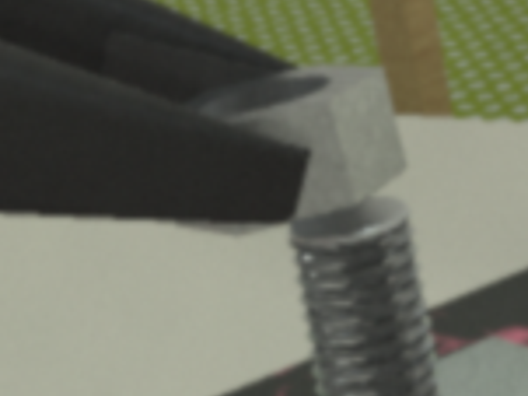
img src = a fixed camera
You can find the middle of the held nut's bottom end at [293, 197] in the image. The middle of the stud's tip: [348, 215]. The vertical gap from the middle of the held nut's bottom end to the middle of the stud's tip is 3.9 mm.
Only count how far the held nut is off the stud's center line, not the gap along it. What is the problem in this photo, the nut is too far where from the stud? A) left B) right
A
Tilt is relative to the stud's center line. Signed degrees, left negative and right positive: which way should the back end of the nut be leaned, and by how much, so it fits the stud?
+4°
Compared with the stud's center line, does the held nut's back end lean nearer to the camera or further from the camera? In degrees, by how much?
4° further
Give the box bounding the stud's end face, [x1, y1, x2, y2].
[290, 195, 404, 235]
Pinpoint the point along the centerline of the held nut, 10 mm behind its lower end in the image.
[277, 137]
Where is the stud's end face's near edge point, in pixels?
[351, 232]
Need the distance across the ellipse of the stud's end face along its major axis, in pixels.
115
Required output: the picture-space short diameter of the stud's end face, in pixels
35
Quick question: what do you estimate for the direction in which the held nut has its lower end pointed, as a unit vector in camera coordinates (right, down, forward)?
[0.19, 0.95, 0.25]
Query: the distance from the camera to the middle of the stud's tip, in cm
38.2 cm
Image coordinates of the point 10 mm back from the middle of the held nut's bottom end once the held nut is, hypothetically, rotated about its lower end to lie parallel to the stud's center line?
[281, 138]
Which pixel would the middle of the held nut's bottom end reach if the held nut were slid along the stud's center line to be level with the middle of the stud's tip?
[297, 221]
